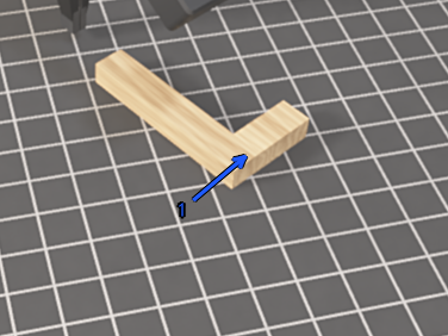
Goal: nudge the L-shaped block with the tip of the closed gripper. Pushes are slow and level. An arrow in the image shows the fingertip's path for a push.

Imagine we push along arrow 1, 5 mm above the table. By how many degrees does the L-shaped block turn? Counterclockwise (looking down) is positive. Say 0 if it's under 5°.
18
